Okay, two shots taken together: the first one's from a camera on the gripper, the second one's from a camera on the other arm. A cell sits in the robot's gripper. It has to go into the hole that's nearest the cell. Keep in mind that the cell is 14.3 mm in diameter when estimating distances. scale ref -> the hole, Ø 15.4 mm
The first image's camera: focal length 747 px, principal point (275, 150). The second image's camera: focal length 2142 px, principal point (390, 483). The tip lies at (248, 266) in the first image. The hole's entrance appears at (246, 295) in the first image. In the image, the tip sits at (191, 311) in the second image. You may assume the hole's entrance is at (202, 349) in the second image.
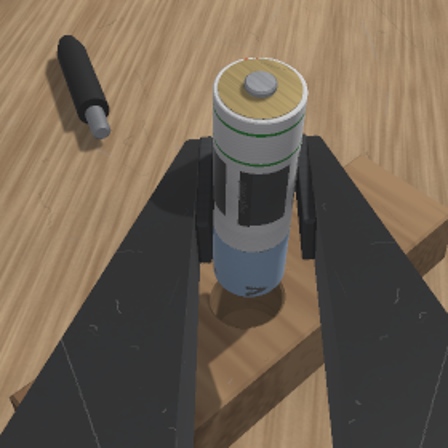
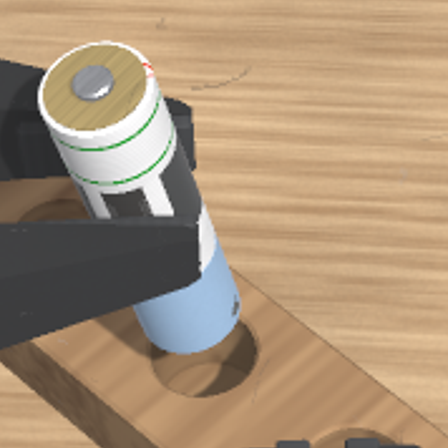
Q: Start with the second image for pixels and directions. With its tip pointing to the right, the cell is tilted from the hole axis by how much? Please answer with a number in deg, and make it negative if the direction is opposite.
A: 8.7

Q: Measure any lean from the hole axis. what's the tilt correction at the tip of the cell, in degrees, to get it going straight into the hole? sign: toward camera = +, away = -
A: +2.1°

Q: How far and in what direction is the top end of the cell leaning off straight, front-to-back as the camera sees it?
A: 2.1° toward the camera

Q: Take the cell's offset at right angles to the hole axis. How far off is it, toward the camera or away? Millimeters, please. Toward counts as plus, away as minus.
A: +0.6 mm
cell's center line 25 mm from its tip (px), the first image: (253, 189)
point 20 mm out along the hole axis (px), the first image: (244, 230)
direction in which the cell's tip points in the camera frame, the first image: [-0.06, 0.65, 0.75]
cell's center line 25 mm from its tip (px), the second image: (146, 207)
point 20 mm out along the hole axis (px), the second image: (190, 264)
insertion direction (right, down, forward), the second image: [0.01, 0.53, 0.85]
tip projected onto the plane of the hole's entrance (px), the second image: (197, 354)
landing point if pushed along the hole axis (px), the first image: (249, 298)

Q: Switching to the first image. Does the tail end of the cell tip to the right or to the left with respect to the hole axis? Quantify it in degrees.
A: 2.7 degrees right
